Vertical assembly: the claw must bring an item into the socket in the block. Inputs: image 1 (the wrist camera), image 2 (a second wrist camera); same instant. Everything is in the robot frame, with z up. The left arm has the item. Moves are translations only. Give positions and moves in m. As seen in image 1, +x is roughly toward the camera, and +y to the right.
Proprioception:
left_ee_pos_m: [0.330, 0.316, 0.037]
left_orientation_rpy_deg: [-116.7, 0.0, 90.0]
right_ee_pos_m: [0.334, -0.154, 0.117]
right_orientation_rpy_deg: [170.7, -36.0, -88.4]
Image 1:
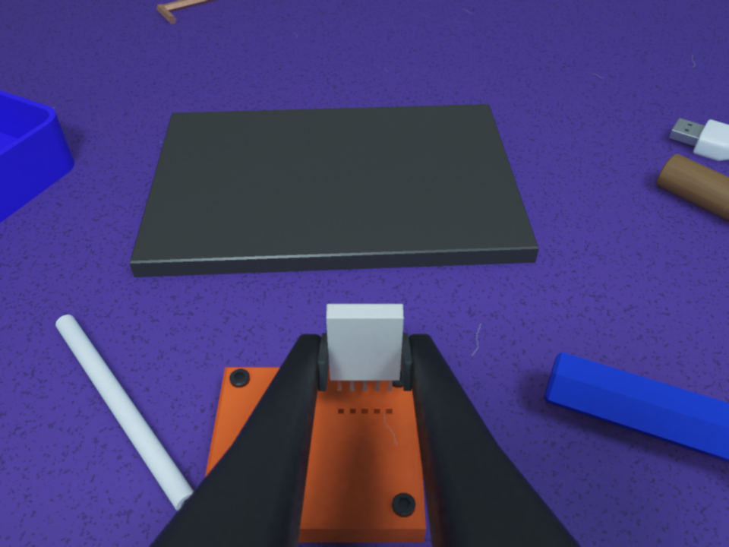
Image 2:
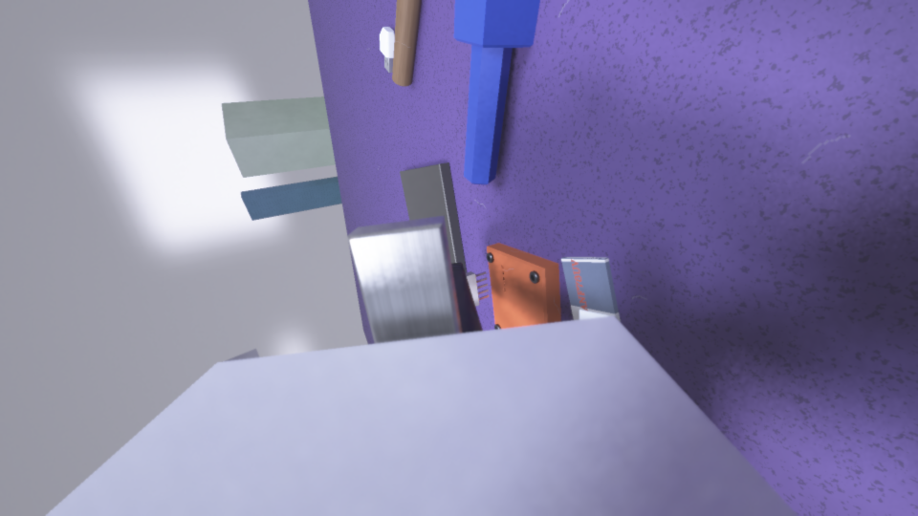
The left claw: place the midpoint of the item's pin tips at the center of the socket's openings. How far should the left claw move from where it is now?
[0.000, 0.000, -0.011]
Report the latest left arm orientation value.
[-116.7, 0.0, 90.0]
